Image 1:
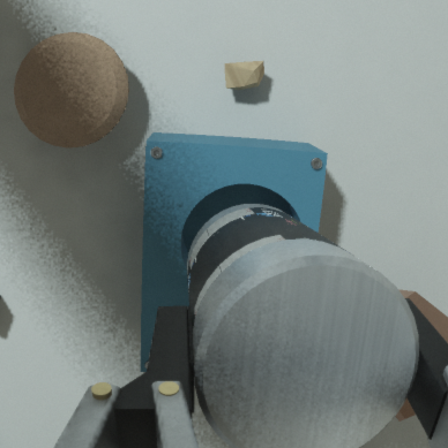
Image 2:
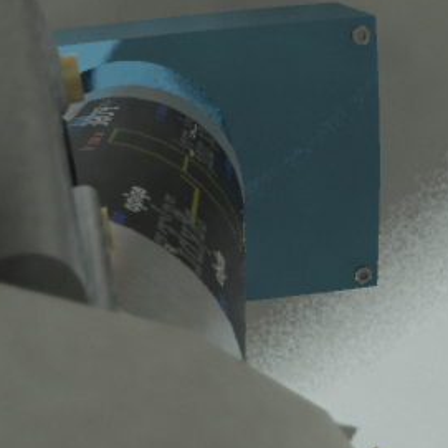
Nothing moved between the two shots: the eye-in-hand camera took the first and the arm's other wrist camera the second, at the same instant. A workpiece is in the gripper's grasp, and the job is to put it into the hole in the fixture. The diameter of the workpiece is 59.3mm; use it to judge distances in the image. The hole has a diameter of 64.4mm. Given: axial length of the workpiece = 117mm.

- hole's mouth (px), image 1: (243, 244)
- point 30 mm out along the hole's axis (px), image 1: (248, 264)
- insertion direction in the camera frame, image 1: [0.01, -0.35, 0.93]
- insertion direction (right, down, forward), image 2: [0.11, -0.31, 0.94]
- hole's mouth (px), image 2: (130, 163)

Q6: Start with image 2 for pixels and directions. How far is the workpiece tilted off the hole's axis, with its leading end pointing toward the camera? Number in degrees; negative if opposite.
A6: 0

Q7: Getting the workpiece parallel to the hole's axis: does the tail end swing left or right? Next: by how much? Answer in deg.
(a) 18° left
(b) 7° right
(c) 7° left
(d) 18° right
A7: b
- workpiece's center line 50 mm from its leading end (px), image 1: (269, 297)

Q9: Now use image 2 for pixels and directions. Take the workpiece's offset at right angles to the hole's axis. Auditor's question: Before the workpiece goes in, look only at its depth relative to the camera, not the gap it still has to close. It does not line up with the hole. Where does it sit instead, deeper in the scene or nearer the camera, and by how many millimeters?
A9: Nearer the camera, 1.3 mm

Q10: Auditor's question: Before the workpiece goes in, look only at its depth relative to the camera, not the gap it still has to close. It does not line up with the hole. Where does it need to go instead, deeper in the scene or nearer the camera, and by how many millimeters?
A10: Deeper in the scene, 1.3 mm
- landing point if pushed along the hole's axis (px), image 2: (133, 160)
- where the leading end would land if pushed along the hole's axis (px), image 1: (245, 247)
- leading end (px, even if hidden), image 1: (250, 266)
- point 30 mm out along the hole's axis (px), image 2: (129, 197)
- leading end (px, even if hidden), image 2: (133, 191)
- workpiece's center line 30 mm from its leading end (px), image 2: (116, 232)
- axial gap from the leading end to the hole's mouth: 28.8 mm
